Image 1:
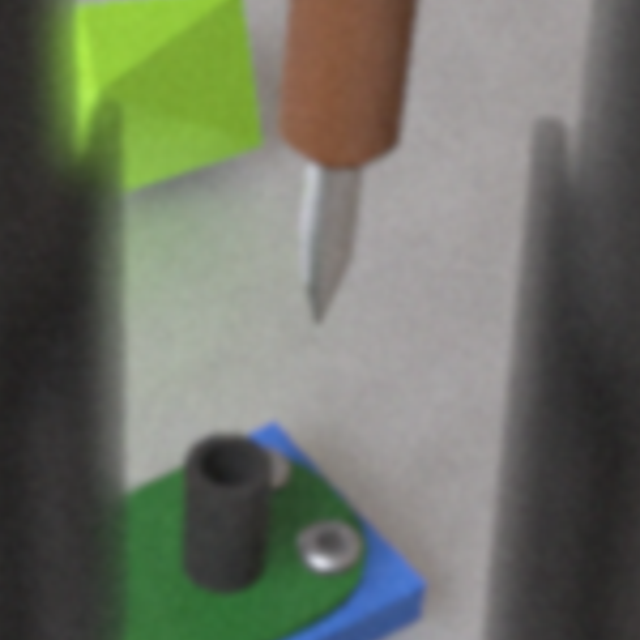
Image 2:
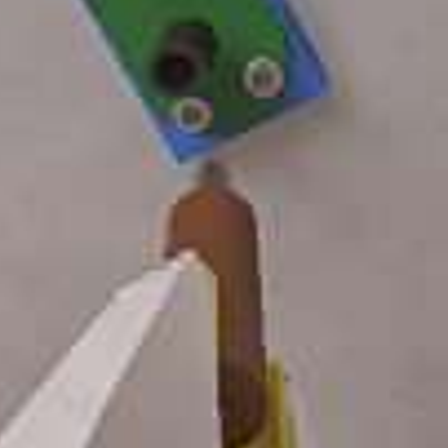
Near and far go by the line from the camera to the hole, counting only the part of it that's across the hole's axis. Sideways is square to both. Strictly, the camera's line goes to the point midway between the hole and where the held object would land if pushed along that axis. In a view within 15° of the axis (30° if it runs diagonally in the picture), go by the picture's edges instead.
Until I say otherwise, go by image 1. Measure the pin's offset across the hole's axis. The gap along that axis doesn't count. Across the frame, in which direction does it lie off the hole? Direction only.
right
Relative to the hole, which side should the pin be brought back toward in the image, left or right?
Left
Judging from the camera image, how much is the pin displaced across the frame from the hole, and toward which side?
7 mm toward the right
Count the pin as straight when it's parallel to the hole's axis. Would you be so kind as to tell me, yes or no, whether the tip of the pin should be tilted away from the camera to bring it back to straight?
Yes
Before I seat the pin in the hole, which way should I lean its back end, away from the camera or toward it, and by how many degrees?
Toward the camera, by 7.6 degrees.
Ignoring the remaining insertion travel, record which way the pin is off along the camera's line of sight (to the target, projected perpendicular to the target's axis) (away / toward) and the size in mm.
Away, 8 mm
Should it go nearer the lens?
Yes
